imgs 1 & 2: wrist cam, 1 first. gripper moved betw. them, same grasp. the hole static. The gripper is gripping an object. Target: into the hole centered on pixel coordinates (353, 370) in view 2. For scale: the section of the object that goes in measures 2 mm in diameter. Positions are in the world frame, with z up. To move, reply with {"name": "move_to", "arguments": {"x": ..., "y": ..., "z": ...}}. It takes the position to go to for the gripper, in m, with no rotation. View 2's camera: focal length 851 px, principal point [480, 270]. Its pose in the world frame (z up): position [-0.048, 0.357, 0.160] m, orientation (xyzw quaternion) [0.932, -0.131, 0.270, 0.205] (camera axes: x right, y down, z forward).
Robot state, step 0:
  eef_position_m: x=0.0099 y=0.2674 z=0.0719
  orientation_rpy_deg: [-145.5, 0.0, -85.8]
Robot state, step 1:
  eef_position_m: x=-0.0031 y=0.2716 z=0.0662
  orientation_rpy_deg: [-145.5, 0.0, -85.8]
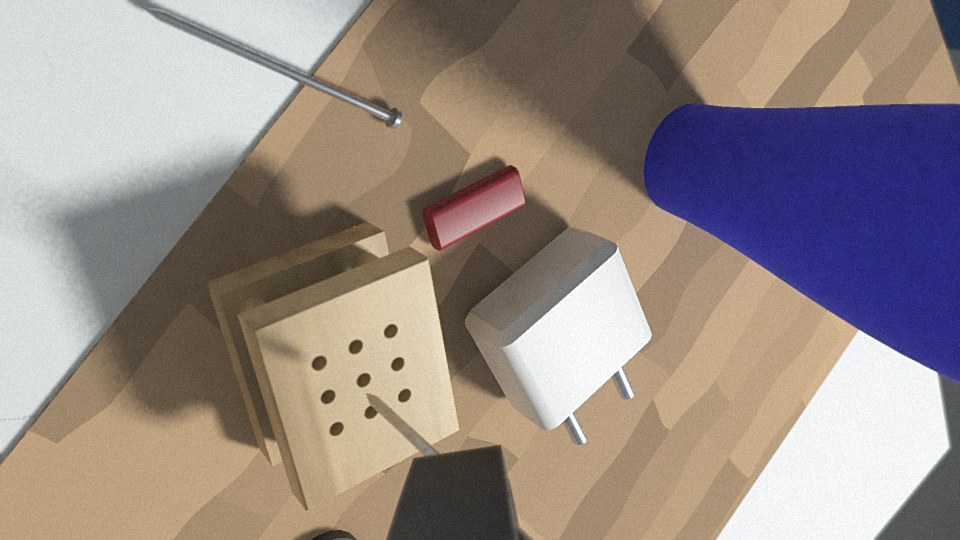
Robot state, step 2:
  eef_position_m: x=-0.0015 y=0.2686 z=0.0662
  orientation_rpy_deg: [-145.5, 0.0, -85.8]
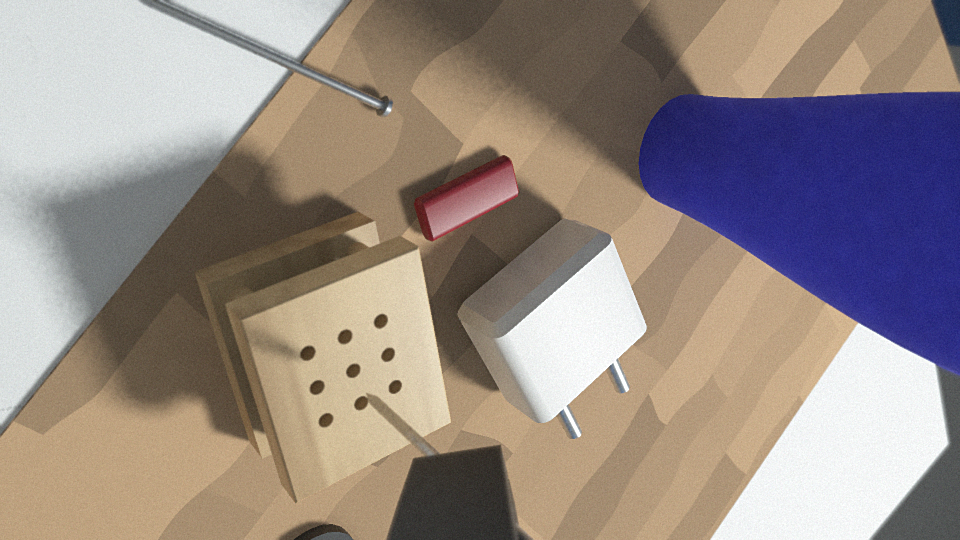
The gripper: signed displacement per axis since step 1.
x=0.0016 y=-0.0030 z=0.0000
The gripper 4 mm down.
{"name": "move_to", "arguments": {"x": -0.0015, "y": 0.2686, "z": 0.0622}}
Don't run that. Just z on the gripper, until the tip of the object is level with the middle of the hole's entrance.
{"name": "move_to", "arguments": {"x": -0.0015, "y": 0.2686, "z": 0.0582}}
